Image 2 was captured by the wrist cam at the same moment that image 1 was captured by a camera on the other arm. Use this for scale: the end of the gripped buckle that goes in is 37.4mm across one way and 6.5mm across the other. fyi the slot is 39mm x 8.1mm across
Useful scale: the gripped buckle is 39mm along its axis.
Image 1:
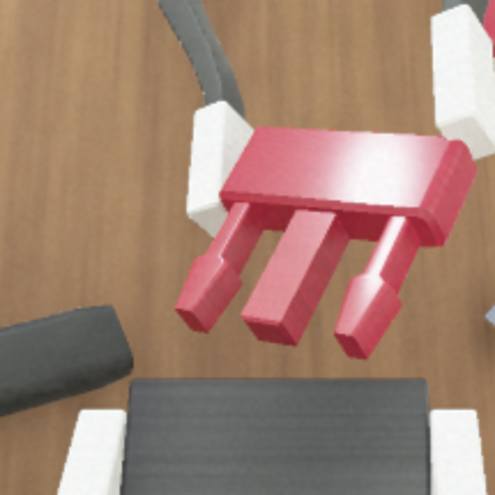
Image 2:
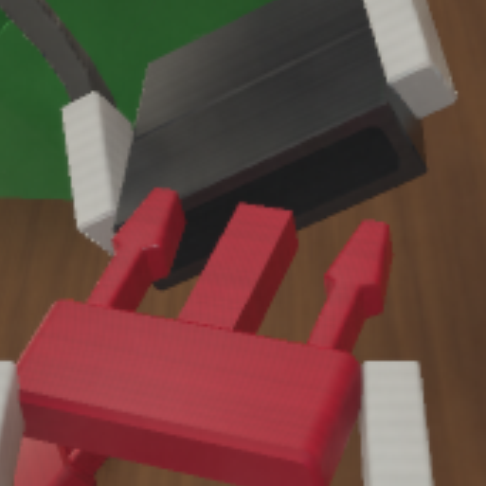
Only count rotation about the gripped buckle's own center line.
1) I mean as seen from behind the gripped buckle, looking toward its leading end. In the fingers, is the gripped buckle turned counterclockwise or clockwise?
counterclockwise
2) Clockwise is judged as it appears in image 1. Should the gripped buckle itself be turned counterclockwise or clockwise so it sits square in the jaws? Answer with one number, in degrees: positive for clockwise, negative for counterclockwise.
-9
